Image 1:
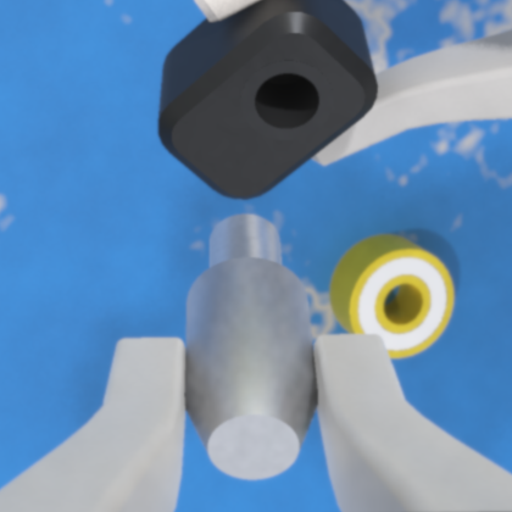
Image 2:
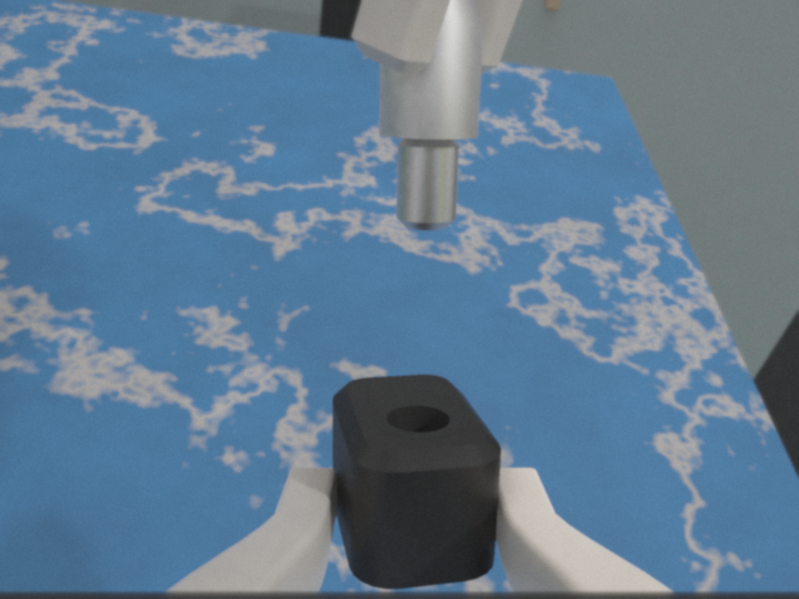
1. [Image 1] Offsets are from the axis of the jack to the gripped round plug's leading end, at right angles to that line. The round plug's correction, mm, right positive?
7.4 mm

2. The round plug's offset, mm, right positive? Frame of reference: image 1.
-7.4 mm

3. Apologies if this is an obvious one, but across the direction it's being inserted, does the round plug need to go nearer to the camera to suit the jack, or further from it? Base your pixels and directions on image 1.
nearer

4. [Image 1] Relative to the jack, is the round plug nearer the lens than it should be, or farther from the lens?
Farther
